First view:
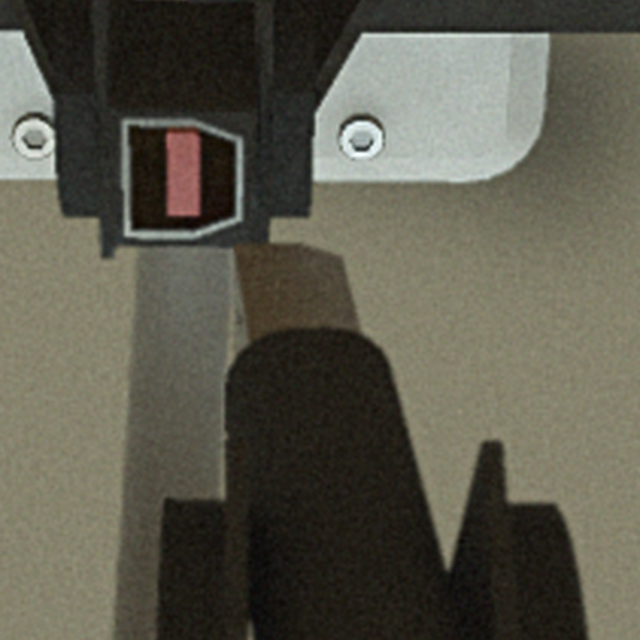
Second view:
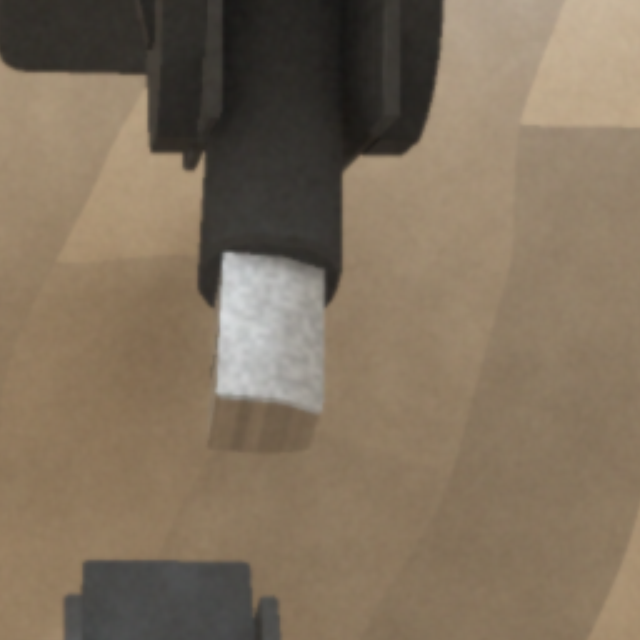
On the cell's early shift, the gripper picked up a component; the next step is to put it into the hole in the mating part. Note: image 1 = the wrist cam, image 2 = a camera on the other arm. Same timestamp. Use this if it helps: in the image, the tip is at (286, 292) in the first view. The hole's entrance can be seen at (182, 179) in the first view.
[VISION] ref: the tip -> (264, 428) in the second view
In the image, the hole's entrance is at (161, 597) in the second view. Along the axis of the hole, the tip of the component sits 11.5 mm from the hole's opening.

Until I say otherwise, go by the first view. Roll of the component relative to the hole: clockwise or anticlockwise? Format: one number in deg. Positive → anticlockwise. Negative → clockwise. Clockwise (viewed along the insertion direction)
0.0

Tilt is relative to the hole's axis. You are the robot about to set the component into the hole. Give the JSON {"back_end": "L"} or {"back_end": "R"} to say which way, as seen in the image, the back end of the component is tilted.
{"back_end": "R"}

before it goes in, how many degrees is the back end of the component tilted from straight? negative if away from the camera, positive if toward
-4.6°

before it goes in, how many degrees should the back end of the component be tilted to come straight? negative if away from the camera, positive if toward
+4.6°

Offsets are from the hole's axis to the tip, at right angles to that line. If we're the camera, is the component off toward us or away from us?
away from us

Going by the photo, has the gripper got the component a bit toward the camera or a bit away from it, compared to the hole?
A bit away from the camera, 3.2 mm.
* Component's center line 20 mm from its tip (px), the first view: (323, 476)
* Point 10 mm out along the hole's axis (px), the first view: (178, 239)
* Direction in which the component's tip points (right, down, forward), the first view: [-0.06, -0.47, 0.88]
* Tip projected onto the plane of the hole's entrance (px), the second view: (275, 577)
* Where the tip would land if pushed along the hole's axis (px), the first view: (282, 219)

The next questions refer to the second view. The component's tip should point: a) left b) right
b
